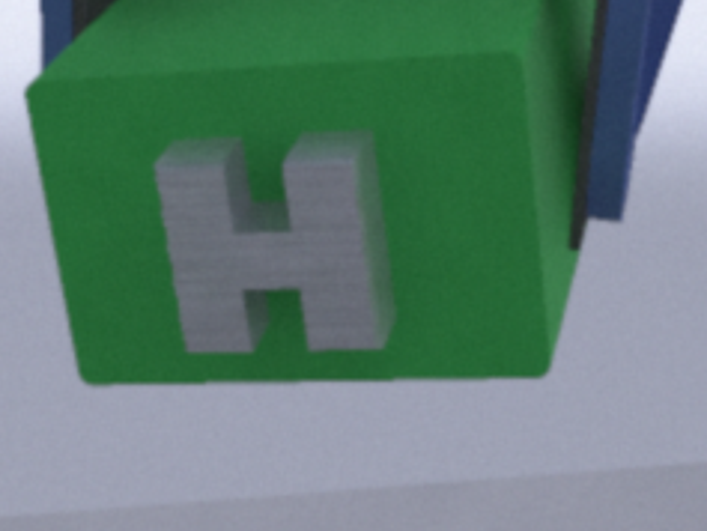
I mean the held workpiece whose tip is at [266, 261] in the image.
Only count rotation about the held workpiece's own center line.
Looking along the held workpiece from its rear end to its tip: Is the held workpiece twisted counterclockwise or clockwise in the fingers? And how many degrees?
10.4° clockwise
